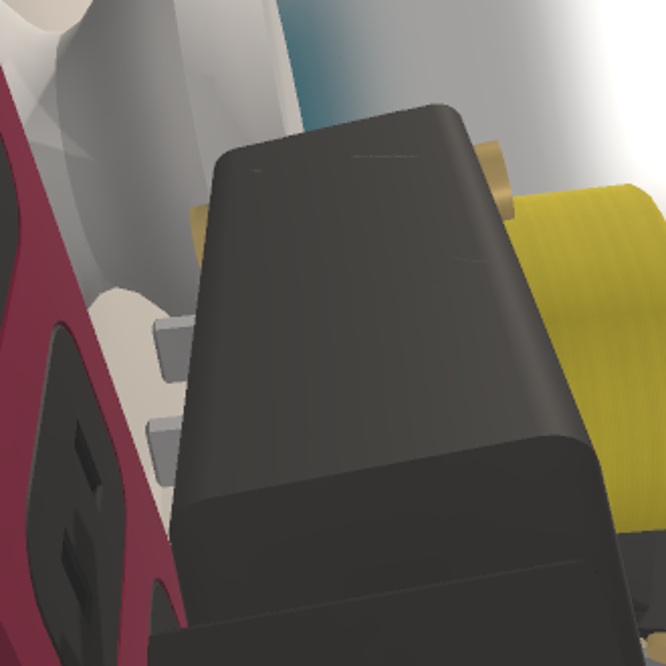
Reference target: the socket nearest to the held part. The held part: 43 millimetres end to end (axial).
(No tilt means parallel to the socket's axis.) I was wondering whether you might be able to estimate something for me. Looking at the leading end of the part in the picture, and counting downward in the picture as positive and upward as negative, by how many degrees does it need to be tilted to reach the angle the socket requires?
+4.0°
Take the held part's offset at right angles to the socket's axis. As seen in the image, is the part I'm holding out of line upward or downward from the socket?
upward
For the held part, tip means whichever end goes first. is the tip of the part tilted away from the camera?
no
